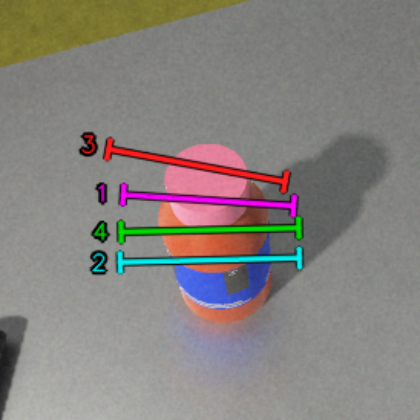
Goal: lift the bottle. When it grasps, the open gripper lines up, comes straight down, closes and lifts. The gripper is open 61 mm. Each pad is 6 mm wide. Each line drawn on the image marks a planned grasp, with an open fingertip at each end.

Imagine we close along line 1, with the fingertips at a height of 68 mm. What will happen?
It's held firmly, and lifts cleanly.
